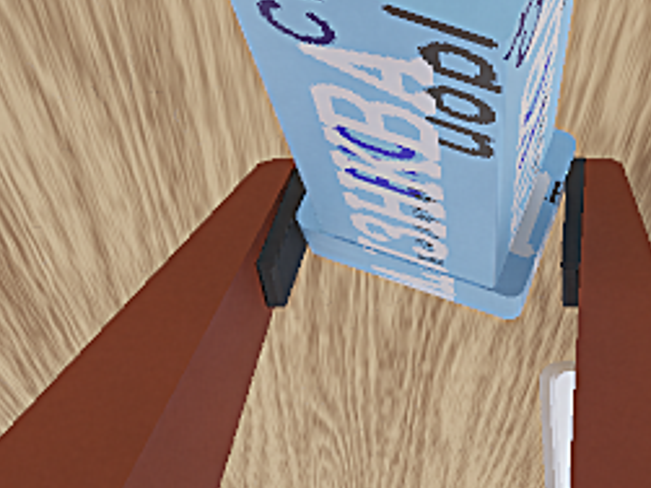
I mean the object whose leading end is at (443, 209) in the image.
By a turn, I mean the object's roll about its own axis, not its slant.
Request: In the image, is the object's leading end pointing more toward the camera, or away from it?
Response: away
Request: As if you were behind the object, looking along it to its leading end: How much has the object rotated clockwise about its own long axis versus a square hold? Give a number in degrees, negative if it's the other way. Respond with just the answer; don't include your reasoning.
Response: 17.4
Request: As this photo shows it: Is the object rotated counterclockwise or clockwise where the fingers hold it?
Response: clockwise
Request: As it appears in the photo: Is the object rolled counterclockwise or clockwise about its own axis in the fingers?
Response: clockwise
